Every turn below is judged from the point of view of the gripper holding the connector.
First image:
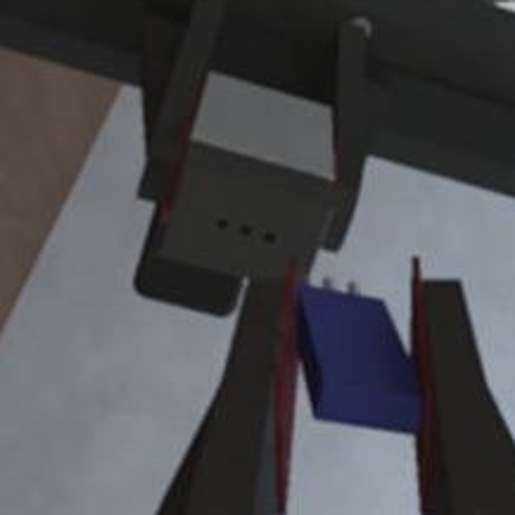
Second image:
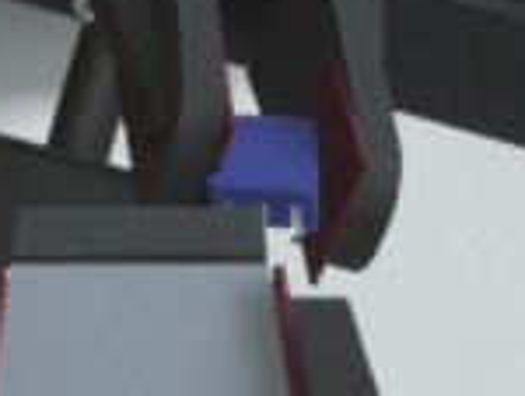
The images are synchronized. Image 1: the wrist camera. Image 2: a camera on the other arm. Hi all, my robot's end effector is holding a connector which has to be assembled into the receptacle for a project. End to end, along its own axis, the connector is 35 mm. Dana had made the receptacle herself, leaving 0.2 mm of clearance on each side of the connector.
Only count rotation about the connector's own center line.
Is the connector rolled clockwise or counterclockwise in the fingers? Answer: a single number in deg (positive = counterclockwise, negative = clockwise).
-15
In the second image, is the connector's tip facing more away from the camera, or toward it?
toward
